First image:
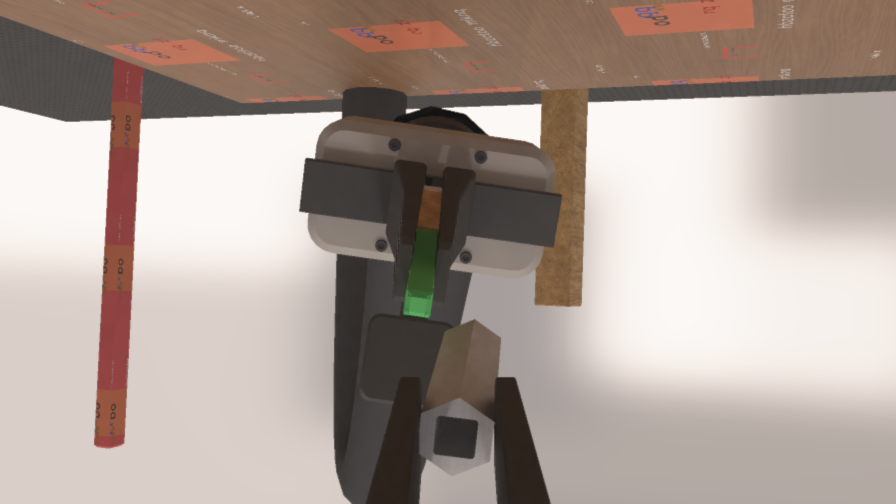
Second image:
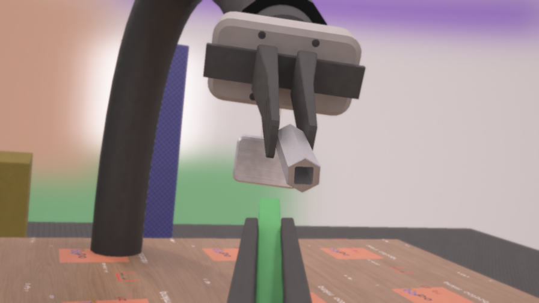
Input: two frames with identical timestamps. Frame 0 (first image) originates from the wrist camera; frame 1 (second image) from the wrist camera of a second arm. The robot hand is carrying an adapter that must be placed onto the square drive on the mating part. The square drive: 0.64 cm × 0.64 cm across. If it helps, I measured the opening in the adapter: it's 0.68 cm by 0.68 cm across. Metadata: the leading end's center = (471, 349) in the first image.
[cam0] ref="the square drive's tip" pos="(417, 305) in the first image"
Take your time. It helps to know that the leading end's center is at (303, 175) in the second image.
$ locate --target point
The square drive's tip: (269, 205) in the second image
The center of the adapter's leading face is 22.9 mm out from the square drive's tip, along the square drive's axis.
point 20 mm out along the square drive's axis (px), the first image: (413, 337)
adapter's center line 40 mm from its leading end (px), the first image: (457, 427)
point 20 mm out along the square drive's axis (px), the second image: (269, 178)
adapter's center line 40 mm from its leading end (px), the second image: (290, 141)
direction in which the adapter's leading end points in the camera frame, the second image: [0.08, 0.32, -0.94]
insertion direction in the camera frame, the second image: [0.00, 0.38, -0.92]
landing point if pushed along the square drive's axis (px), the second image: (308, 206)
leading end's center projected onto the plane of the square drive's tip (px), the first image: (469, 311)
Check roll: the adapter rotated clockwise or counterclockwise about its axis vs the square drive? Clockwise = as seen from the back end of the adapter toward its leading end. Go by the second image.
counterclockwise
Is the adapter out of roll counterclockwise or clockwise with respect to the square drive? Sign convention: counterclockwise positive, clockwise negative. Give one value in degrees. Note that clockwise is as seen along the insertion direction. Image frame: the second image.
+3
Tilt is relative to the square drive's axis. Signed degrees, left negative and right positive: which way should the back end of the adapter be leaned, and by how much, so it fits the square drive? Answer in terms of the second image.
+5°
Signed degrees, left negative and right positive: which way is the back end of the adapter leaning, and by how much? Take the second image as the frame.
-5°
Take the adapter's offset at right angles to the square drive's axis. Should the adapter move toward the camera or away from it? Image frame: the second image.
toward
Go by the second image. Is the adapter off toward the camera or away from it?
away
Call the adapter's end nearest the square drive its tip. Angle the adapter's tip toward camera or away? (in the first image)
toward
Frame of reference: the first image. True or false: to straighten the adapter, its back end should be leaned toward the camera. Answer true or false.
false
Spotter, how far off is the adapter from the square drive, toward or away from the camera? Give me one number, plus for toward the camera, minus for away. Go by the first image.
-1.0 mm
